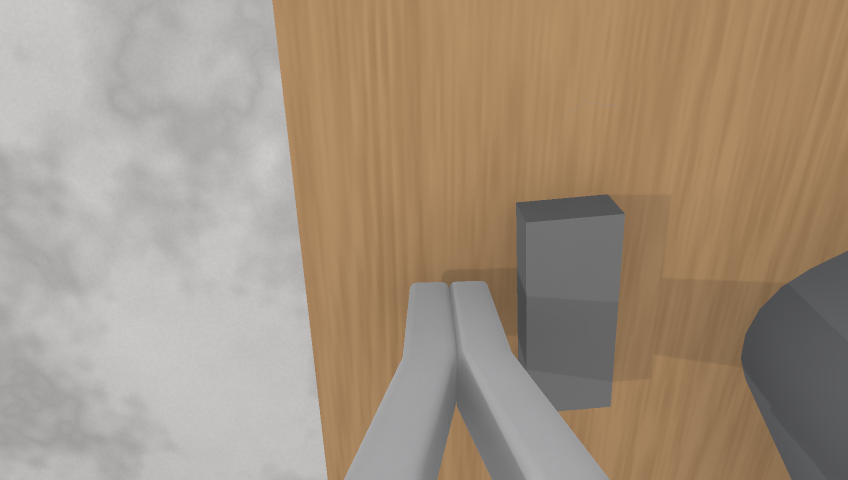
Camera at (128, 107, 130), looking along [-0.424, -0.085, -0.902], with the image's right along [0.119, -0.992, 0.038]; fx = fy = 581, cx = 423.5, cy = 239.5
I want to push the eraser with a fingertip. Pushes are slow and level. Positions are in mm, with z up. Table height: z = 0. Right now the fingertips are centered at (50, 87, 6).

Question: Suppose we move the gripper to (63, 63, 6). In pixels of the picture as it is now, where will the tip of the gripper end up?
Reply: (548, 277)

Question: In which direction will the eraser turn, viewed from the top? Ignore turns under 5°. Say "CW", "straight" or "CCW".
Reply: CW

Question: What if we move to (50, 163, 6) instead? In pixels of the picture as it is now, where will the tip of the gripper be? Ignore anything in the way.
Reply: (133, 286)

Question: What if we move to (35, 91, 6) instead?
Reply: (423, 358)
